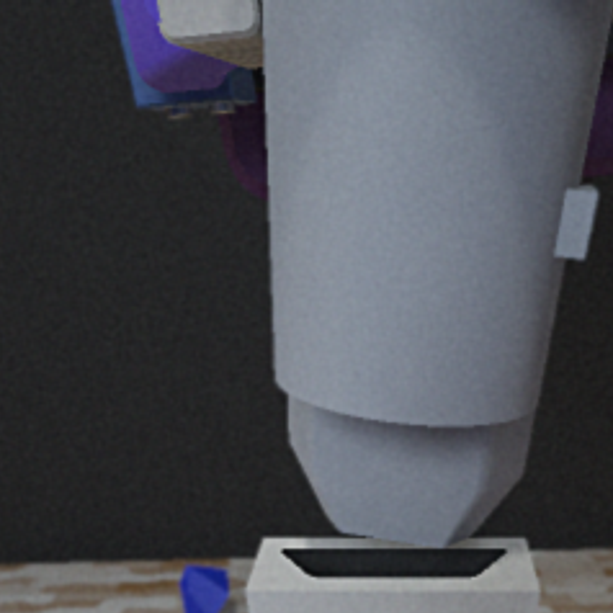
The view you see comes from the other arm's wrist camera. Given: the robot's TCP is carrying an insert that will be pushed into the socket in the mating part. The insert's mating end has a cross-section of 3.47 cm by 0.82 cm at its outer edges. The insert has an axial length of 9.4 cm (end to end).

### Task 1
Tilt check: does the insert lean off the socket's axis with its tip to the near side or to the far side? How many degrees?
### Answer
1° to the far side

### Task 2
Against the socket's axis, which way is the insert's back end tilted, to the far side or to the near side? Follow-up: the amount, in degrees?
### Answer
1° to the near side

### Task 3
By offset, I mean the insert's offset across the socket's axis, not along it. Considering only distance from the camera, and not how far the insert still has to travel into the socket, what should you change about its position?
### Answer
Move it closer to the camera

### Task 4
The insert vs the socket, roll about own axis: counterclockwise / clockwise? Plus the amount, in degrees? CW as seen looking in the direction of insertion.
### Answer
10° clockwise

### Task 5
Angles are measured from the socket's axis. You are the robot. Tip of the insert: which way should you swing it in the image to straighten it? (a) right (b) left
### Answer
a

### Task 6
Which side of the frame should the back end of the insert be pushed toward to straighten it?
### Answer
Left

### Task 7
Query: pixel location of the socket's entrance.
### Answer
(393, 562)

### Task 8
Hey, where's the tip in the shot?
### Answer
(395, 532)

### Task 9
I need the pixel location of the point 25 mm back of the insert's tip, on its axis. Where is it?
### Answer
(408, 361)

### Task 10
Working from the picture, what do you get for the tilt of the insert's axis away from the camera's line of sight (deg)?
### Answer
61

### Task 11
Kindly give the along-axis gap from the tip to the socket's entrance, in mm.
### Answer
3.6

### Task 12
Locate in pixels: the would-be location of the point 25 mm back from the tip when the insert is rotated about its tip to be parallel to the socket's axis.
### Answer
(393, 360)

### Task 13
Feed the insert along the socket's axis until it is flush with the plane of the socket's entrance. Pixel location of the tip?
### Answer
(395, 552)

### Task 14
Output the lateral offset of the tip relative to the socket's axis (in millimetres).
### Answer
3.0
